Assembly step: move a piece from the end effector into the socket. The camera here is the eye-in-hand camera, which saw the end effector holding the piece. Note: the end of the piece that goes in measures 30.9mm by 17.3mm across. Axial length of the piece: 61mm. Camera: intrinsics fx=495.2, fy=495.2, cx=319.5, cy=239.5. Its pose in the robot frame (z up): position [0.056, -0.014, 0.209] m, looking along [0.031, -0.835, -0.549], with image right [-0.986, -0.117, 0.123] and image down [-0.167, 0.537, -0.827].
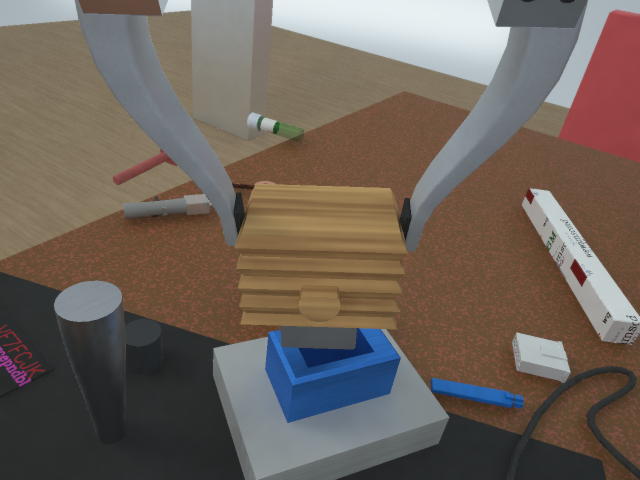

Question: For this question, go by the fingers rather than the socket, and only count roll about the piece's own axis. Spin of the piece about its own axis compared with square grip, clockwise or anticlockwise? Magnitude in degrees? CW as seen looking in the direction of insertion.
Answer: 0°
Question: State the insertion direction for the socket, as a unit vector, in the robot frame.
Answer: [0.00, 0.00, -1.00]
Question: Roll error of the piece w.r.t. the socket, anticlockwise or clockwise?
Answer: clockwise
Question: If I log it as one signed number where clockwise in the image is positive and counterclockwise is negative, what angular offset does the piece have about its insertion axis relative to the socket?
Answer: 24°
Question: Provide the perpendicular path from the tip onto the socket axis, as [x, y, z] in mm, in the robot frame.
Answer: [-7.4, -6.1, 0.0]
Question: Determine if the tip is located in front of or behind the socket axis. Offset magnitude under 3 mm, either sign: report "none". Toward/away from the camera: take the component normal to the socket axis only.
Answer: in front
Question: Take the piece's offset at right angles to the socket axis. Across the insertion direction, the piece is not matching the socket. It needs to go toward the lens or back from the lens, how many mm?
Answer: Back from the lens, 6.3 mm.
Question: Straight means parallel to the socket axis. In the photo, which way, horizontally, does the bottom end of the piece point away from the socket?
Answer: Right
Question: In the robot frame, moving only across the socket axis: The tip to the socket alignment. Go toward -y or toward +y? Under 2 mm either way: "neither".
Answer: -y
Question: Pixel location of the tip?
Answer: [318, 334]
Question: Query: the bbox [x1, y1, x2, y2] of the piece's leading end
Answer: [282, 320, 353, 349]
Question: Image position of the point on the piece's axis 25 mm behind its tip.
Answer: [320, 288]
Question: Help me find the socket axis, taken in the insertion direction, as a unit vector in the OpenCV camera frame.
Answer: [-0.12, 0.83, 0.55]
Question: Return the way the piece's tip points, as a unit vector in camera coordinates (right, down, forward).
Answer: [-0.03, 0.85, 0.53]
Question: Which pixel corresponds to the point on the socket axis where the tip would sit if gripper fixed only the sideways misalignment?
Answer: [336, 327]
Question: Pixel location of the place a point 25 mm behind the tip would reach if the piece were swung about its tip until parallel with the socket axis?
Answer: [326, 290]
